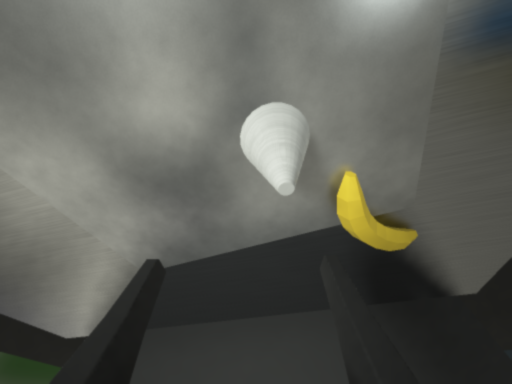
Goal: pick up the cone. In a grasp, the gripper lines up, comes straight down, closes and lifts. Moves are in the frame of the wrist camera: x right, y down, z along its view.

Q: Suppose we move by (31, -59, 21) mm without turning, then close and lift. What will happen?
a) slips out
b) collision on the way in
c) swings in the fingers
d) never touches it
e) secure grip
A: e
